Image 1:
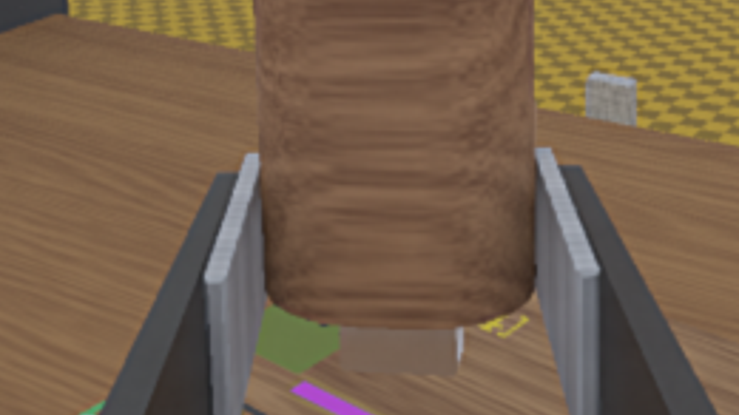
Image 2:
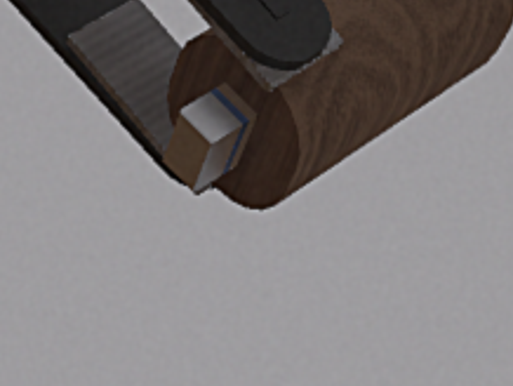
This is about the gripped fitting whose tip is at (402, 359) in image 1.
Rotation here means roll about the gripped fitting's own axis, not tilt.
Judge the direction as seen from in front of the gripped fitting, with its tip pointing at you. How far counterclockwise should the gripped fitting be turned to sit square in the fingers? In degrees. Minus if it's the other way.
-8
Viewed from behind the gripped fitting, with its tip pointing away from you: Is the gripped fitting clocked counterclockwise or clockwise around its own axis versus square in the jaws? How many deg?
8° clockwise
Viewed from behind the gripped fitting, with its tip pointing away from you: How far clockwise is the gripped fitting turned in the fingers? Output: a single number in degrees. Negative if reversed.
8
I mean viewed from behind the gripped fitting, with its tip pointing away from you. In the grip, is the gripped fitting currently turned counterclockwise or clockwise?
clockwise
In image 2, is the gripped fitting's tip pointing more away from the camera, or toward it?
toward
